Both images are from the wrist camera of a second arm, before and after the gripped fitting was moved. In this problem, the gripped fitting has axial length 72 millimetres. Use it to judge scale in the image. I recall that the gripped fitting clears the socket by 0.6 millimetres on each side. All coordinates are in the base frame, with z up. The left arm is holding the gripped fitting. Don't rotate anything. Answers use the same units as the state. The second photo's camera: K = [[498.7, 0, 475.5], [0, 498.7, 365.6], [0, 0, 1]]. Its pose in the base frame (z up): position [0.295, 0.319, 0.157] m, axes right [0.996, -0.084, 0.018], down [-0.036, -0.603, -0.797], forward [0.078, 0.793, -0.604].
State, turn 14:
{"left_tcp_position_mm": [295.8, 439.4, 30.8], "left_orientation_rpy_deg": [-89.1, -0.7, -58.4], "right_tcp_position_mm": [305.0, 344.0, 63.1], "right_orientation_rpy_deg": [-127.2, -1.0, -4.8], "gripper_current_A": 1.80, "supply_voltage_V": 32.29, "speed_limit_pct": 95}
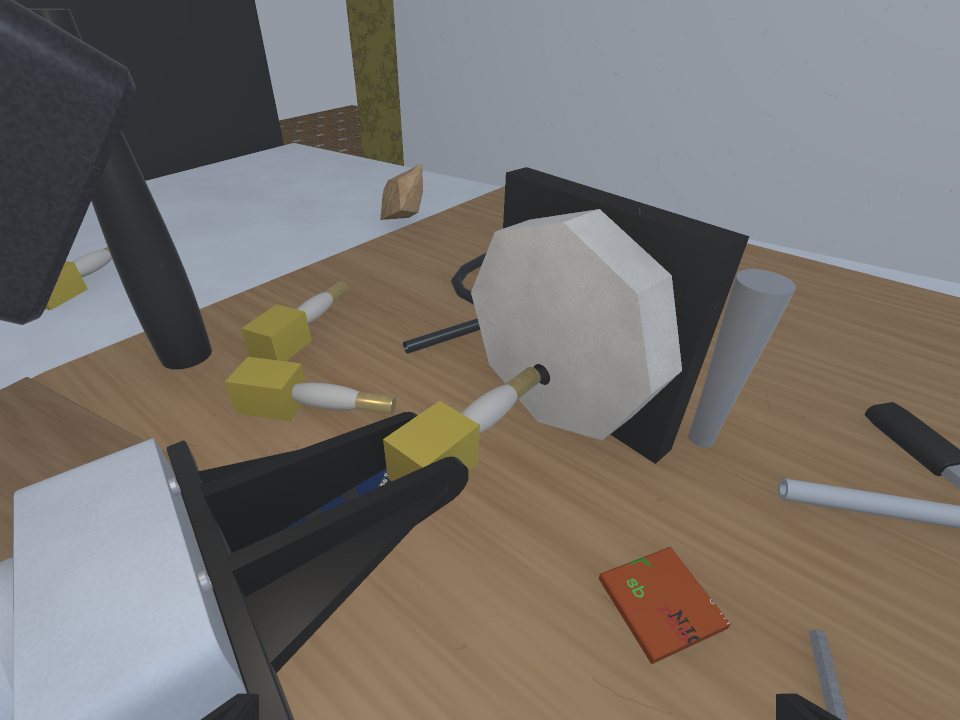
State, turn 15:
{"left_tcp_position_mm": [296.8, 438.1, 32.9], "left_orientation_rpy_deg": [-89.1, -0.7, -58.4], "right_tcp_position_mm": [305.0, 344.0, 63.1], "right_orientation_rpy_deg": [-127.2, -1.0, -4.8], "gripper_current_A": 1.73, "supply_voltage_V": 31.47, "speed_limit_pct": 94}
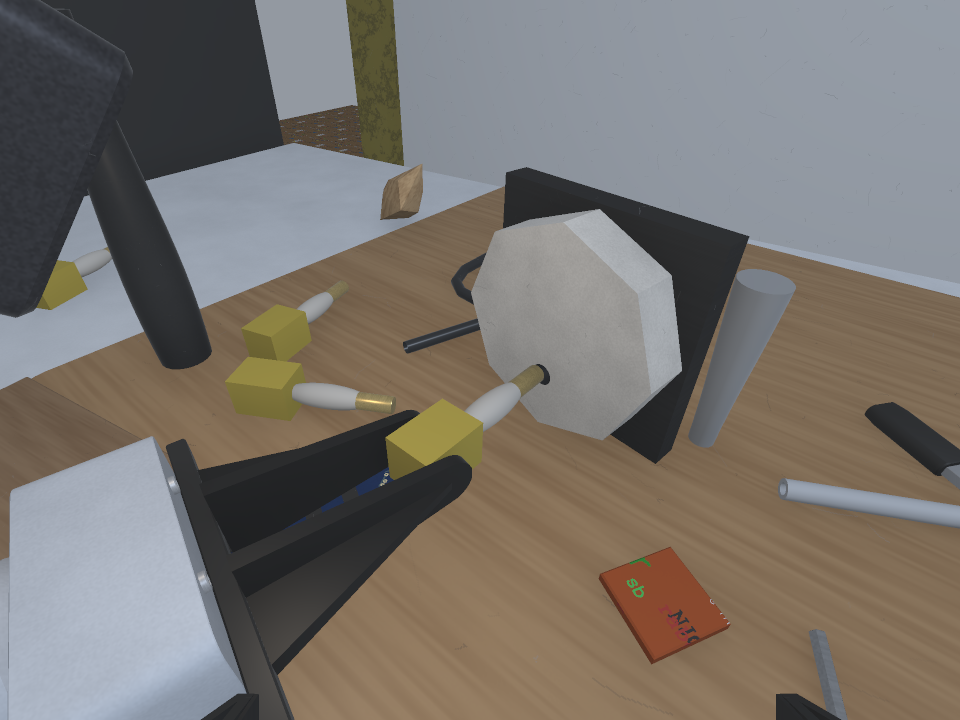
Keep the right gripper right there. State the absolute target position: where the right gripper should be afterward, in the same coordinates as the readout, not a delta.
[305.0, 344.0, 63.1]

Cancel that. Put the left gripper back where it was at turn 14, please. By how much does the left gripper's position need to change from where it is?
[-1.0, 1.3, -2.1]
